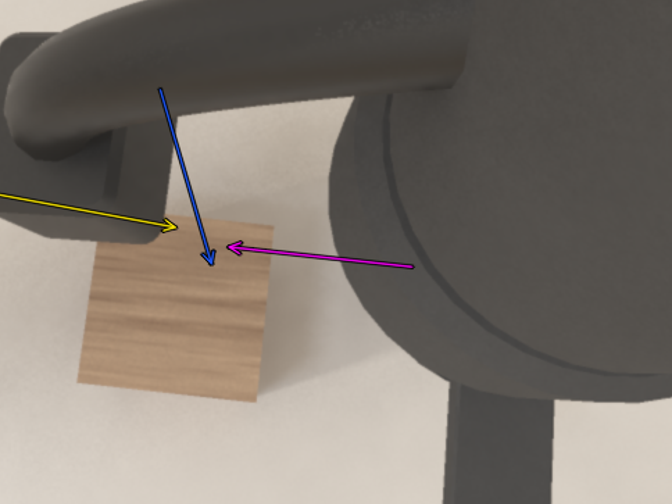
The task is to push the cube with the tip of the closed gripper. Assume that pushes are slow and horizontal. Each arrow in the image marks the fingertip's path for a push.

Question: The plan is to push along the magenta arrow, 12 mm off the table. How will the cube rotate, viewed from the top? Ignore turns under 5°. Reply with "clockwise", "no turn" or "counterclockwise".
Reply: counterclockwise

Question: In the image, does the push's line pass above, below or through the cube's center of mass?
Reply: Above it

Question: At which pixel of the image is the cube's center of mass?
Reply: [182, 310]

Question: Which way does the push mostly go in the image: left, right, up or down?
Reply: left

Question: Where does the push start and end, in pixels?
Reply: From [412, 266] to [229, 247]
